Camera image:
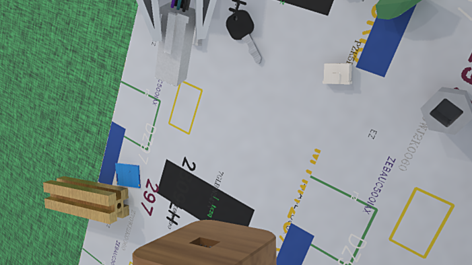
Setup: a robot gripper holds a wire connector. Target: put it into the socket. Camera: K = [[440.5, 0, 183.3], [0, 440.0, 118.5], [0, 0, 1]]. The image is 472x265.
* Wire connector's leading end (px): (170, 79)
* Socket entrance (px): (204, 242)
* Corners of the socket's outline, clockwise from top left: (188, 243), (199, 237), (220, 241), (209, 248)
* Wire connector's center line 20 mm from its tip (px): (178, 22)
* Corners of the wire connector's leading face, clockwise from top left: (154, 78), (164, 71), (186, 79), (176, 87)
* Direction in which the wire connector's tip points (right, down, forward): [-0.14, 0.81, 0.57]
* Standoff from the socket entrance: 57.1 mm
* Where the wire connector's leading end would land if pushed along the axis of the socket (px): (177, 246)
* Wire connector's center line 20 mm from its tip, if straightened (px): (168, 17)

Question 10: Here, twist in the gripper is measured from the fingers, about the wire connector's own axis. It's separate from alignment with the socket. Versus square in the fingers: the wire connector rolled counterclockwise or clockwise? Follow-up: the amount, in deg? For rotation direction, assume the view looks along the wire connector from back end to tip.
Clockwise, 31.6°

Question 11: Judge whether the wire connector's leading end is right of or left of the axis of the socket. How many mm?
Left, 9.5 mm

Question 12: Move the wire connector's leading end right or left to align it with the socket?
Right

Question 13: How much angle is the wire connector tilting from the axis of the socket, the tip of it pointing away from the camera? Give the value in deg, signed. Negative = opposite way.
30.9

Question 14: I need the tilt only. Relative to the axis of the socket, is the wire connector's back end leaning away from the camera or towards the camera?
Towards

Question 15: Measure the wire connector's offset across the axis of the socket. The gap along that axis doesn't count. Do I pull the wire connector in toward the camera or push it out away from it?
Push it out away from the camera, 2.6 mm.

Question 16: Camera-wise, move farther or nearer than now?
Farther

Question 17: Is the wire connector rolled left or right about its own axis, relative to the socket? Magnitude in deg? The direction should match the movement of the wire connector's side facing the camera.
Right, 8.6°

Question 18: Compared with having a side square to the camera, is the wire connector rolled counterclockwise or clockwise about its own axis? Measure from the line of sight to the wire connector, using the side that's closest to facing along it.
Clockwise
